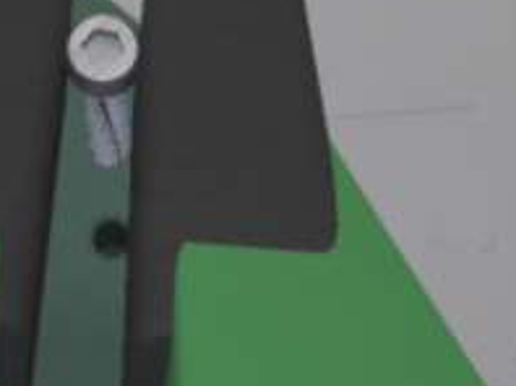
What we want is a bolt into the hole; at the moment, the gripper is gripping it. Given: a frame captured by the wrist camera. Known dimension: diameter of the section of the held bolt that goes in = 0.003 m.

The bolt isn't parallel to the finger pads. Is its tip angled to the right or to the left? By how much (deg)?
right, 3°

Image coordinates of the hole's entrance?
(111, 238)

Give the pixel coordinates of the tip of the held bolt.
(109, 147)

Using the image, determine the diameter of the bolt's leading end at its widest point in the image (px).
38 px

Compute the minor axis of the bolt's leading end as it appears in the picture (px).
37 px

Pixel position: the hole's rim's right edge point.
(130, 238)

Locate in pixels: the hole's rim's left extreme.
(92, 238)

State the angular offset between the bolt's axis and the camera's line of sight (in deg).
14°

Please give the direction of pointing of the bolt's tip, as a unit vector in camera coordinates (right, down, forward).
[0.02, 0.34, 0.94]

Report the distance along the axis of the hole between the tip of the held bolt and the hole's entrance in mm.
Unclear when looking along the axis: probably 28 to 43 mm. A side view would help.

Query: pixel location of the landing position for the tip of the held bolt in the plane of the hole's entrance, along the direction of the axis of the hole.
(115, 240)

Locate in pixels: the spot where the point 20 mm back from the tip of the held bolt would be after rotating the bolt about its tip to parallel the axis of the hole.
(104, 68)

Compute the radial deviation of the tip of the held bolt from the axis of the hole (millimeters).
0 mm
